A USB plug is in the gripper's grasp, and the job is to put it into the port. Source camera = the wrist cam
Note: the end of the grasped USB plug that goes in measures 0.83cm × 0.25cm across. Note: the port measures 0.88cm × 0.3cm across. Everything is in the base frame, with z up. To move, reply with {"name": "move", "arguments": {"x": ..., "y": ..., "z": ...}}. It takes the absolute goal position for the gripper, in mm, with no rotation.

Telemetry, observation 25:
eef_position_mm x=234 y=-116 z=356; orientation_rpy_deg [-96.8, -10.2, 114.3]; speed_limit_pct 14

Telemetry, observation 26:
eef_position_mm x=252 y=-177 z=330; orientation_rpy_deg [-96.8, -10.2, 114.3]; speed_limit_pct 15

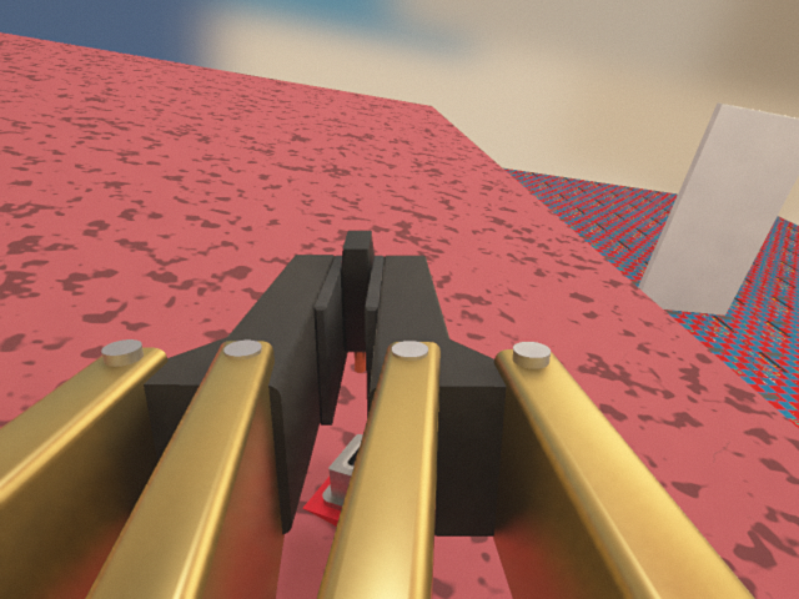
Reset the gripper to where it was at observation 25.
{"name": "move", "arguments": {"x": 234, "y": -116, "z": 356}}

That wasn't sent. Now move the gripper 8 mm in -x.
{"name": "move", "arguments": {"x": 244, "y": -177, "z": 330}}
